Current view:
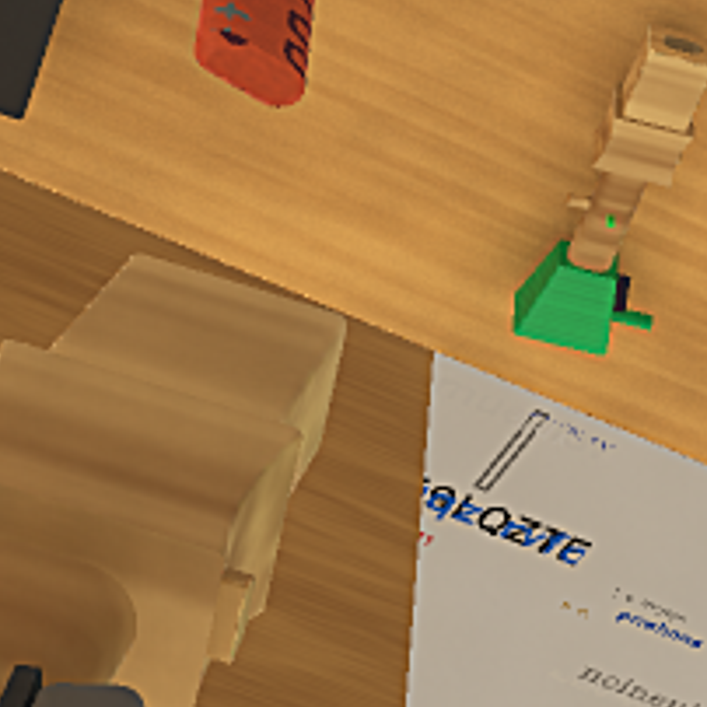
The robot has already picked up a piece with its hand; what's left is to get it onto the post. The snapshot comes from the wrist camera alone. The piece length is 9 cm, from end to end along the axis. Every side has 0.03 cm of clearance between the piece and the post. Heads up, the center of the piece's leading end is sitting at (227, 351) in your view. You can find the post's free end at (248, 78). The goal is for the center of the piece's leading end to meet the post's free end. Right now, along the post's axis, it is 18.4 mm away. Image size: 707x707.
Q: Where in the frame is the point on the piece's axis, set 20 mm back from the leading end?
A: (129, 485)
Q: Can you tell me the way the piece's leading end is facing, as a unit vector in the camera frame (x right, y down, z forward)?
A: [0.19, -0.41, 0.89]
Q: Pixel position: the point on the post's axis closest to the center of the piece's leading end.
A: (224, 253)
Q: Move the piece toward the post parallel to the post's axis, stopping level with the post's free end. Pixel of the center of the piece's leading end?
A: (249, 175)
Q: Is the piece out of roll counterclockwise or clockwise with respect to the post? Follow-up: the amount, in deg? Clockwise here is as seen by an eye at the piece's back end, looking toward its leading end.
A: 27 degrees counterclockwise
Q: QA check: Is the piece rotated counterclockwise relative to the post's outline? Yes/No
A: Yes
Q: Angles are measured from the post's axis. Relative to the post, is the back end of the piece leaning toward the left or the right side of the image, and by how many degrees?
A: Toward the left side, 14 degrees
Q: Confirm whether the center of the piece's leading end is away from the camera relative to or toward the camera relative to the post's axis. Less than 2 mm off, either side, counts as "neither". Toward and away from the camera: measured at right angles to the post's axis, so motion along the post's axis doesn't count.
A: Away
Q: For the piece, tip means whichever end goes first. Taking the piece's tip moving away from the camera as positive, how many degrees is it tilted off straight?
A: 18°
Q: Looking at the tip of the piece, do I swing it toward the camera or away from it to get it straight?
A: Toward
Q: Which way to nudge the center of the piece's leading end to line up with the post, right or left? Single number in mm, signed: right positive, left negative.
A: -1.0
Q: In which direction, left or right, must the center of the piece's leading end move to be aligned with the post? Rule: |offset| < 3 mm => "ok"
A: ok
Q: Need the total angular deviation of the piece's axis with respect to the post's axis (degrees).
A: 23
